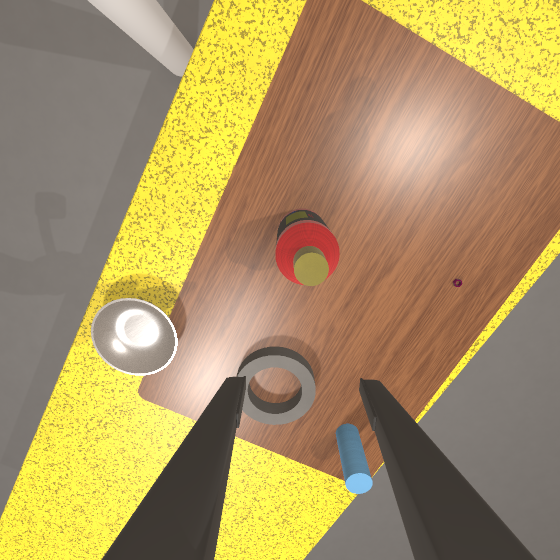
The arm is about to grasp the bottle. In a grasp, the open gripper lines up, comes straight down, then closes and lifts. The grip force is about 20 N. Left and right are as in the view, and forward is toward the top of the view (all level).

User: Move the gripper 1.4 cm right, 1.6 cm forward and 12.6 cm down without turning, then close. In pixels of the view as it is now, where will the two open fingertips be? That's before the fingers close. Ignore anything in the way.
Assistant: (280, 269) and (345, 270)

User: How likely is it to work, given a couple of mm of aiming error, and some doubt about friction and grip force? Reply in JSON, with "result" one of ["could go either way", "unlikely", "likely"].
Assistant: {"result": "unlikely"}

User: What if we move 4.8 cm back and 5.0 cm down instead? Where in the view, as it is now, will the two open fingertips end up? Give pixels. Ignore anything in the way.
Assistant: (256, 400) and (337, 402)

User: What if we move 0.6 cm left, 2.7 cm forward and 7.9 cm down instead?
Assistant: (247, 273) and (327, 274)
